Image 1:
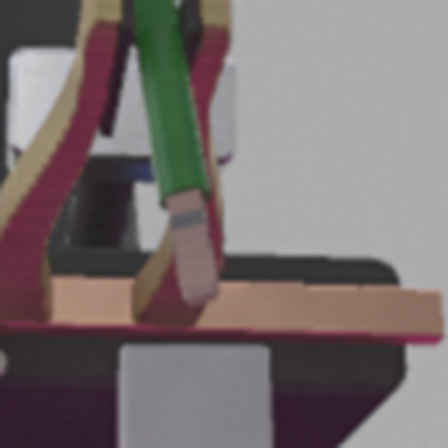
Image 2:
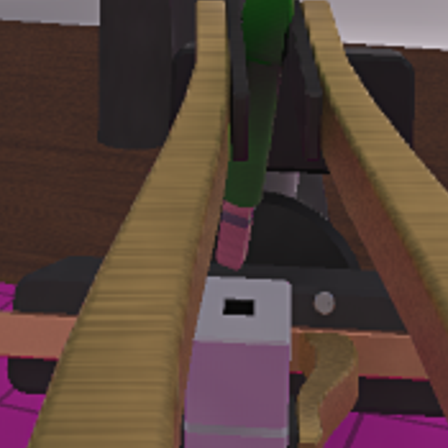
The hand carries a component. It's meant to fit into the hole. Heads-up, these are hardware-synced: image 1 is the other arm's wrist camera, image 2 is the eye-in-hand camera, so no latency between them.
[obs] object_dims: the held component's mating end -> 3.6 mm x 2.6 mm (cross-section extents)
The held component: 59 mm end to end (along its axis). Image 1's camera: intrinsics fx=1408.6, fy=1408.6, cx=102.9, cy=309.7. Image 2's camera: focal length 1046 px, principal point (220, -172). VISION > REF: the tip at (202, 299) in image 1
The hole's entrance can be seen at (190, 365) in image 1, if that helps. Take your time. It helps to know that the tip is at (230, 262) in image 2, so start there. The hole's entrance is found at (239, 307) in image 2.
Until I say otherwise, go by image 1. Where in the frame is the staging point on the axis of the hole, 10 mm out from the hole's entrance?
(188, 271)

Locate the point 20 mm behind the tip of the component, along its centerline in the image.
(175, 143)

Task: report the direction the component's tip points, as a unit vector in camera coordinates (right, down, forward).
[0.11, 0.84, -0.52]

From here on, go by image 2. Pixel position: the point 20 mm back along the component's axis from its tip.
(247, 149)

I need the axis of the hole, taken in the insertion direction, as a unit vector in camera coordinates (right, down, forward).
[-0.01, 0.97, 0.23]

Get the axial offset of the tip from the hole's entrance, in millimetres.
7.1

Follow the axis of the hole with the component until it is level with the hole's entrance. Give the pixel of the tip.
(229, 307)

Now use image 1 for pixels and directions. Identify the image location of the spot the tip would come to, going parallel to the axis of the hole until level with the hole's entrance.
(203, 366)

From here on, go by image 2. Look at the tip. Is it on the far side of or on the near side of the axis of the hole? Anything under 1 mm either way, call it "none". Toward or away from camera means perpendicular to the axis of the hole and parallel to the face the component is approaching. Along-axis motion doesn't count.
none

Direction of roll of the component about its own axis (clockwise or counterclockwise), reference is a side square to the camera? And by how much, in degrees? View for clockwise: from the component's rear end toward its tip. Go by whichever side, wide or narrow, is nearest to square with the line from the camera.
Can't tell exactly from this view: probably between 28 degrees clockwise and 6 degrees counterclockwise. I'd look again from closer, or from another side.

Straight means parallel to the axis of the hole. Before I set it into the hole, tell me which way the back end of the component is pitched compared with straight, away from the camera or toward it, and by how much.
Toward the camera by 12°

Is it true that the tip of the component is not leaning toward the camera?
Yes

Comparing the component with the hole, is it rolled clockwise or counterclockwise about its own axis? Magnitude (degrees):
Unclear from this view: somewhere between 30 degrees clockwise and 4 degrees counterclockwise. I'd look again from closer, or from another side.

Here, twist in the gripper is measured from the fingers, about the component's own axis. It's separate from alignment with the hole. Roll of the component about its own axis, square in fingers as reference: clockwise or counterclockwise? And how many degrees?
Unclear from this view: somewhere between 47 degrees clockwise and 12 degrees clockwise. A closer look or another angle would help.

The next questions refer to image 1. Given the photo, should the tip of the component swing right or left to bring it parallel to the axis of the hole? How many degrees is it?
7 degrees left

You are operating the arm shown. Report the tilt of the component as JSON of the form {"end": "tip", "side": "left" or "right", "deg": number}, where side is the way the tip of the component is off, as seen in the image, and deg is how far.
{"end": "tip", "side": "right", "deg": 7}

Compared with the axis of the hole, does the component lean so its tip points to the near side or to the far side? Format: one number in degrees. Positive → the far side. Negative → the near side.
-11

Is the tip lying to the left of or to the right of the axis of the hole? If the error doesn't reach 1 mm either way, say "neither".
Right

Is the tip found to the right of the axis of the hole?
Yes
